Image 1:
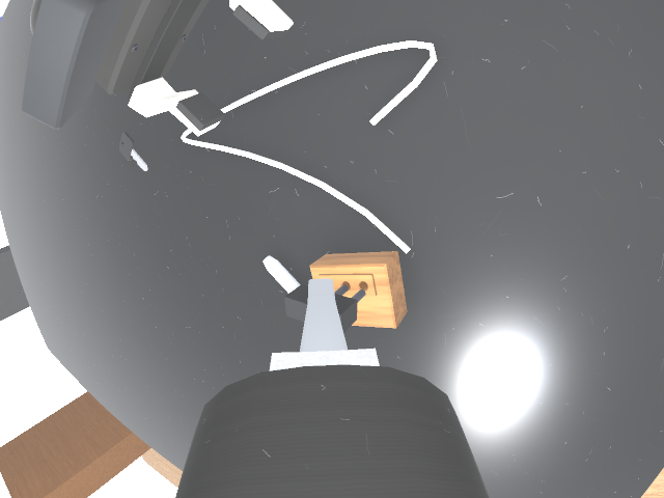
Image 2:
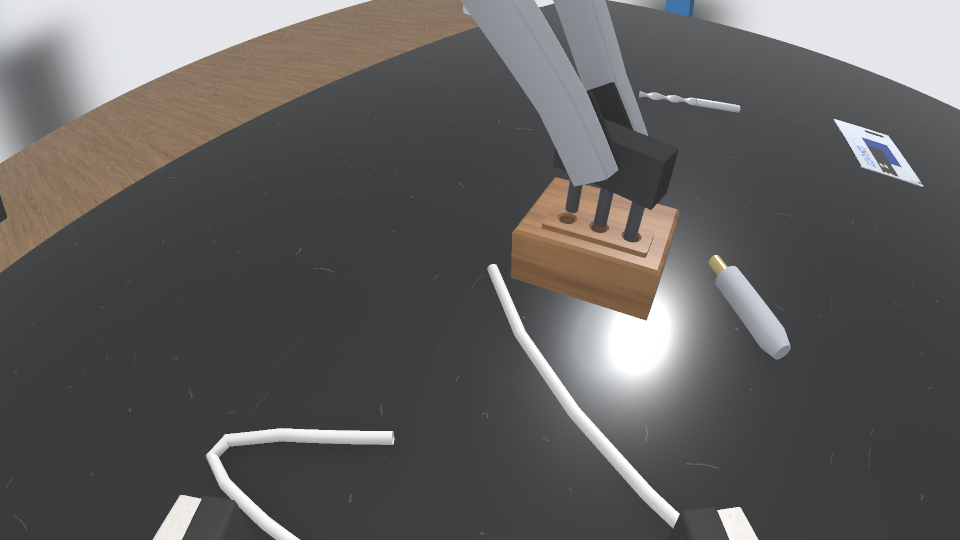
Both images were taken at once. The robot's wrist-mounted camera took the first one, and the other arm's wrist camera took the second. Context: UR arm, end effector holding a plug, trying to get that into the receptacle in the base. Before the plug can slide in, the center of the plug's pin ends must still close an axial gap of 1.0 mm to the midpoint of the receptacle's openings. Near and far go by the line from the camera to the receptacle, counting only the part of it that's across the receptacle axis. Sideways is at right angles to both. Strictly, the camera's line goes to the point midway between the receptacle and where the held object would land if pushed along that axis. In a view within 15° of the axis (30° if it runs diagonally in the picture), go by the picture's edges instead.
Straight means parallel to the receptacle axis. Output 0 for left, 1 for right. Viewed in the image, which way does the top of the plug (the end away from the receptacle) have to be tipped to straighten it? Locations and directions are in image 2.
0
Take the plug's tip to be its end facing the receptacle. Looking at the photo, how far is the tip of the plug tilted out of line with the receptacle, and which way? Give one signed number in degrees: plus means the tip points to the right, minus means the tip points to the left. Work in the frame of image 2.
-3°
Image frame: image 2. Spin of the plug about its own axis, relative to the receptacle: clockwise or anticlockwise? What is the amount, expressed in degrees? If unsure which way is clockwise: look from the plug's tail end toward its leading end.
Clockwise, 12°
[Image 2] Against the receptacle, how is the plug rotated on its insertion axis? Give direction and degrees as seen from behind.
Clockwise 12°
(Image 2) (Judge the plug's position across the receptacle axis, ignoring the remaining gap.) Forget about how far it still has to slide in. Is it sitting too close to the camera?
No
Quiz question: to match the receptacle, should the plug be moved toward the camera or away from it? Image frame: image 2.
Toward it
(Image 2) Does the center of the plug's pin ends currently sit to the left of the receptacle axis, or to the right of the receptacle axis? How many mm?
0 mm
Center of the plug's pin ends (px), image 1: [345, 288]
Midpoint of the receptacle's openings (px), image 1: [345, 285]
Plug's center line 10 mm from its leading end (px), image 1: [336, 295]
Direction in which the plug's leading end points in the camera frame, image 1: [0.56, -0.33, 0.76]
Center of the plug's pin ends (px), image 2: [600, 223]
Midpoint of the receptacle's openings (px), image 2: [599, 227]
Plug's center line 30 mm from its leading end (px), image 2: [615, 148]
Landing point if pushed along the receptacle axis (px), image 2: [599, 225]
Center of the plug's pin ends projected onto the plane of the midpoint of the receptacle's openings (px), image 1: [345, 287]
